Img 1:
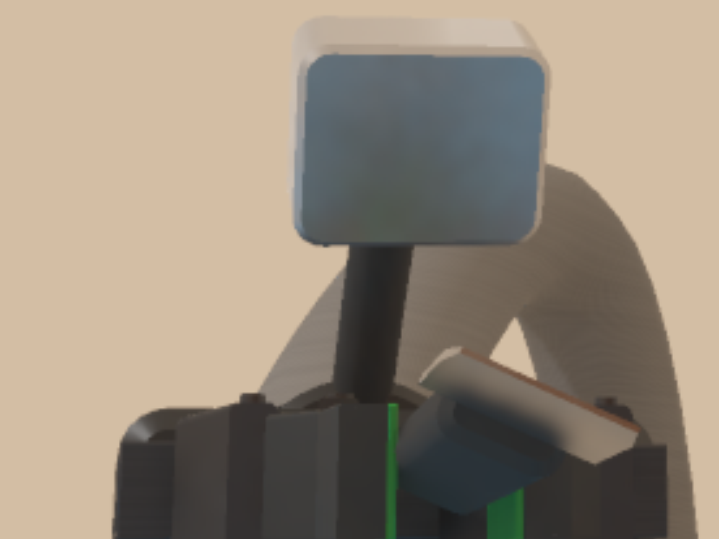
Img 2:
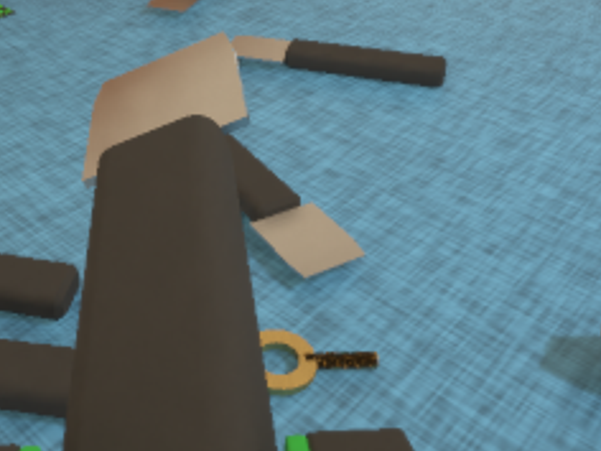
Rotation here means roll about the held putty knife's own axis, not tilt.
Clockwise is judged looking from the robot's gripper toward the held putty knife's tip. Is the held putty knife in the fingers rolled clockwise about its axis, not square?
no
